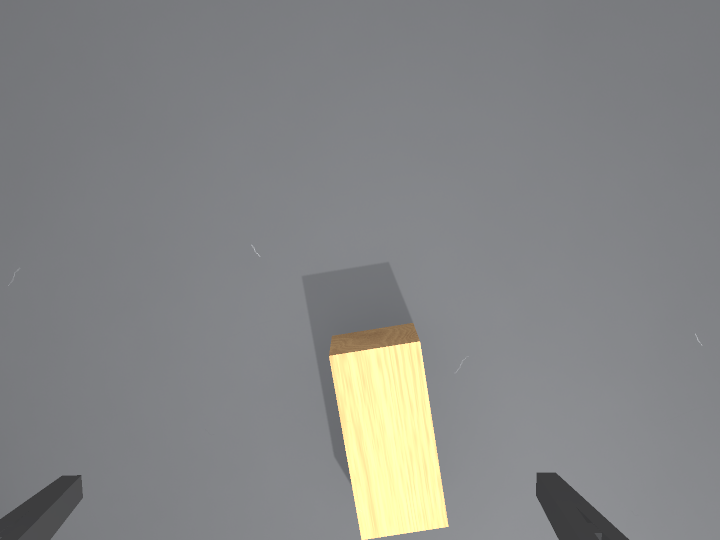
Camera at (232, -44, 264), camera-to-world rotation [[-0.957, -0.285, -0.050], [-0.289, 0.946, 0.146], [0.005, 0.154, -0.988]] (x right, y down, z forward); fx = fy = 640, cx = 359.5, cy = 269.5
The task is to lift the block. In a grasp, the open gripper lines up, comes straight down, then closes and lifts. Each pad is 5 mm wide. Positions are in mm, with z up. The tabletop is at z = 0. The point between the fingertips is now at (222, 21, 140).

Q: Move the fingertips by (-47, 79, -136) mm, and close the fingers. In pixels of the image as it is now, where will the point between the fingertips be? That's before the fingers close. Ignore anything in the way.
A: (384, 524)

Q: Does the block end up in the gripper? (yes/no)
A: no

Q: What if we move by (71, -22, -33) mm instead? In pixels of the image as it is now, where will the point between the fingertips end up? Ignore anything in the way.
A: (68, 262)

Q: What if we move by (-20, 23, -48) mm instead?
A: (366, 493)

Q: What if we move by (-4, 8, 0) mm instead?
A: (318, 525)

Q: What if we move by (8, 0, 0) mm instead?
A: (272, 474)
